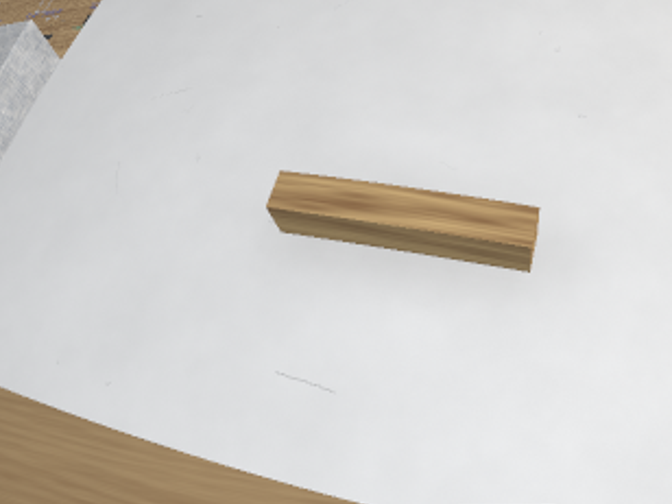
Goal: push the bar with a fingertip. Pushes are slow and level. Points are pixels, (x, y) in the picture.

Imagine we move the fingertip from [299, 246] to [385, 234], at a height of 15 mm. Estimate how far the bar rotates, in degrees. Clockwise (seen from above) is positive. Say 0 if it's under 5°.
0
